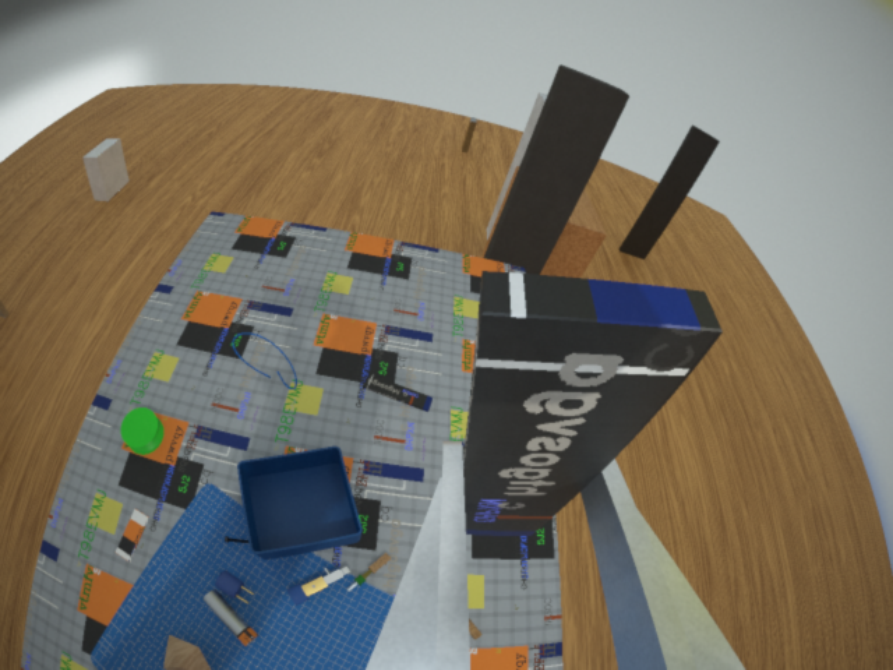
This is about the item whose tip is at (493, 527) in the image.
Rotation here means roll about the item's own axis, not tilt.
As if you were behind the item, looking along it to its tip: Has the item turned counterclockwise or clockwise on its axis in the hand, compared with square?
Clockwise

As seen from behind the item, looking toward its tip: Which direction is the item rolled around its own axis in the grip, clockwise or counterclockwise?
Clockwise
